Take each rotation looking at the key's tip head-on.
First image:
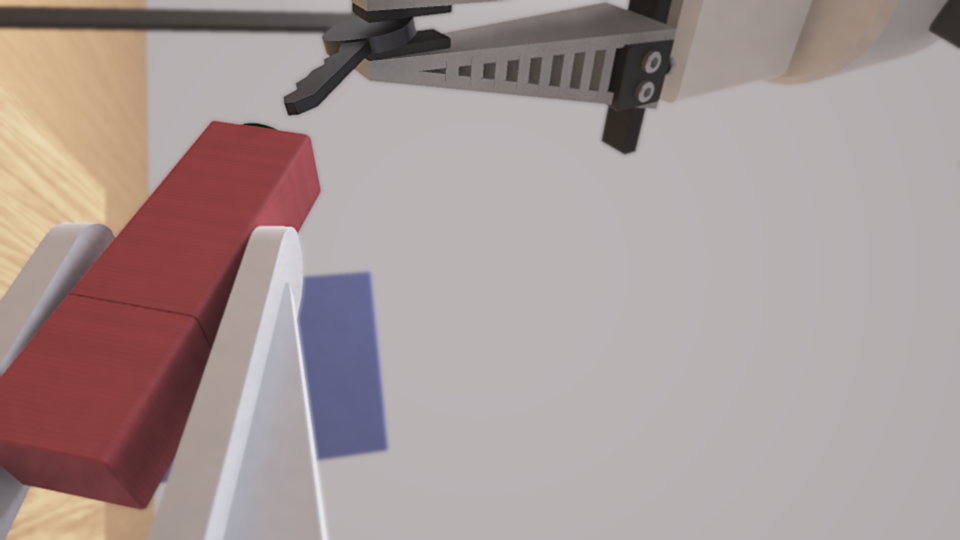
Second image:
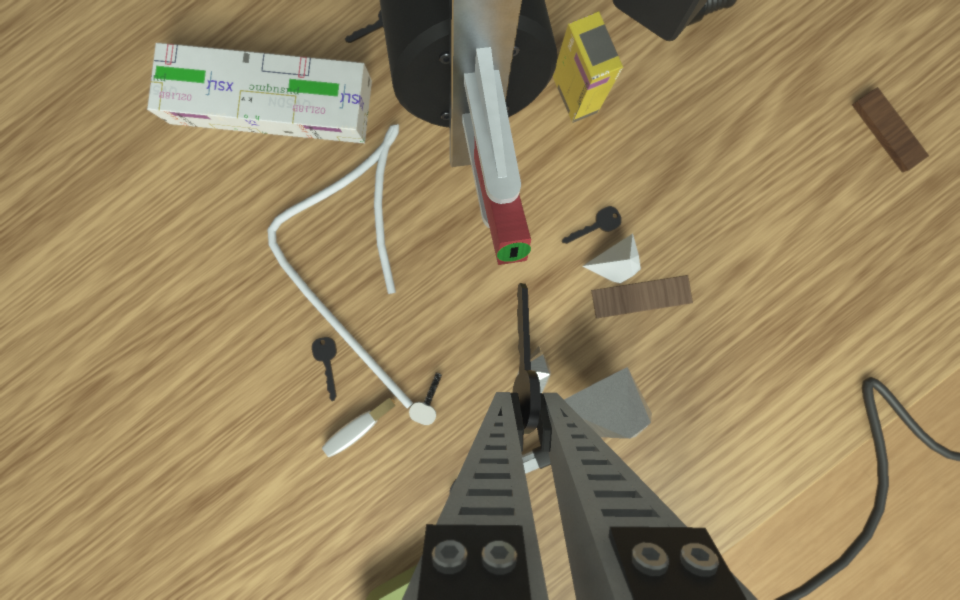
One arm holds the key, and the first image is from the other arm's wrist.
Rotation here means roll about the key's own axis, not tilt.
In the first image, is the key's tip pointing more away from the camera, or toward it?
Toward
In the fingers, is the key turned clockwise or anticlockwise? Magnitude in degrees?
Anticlockwise, 13°
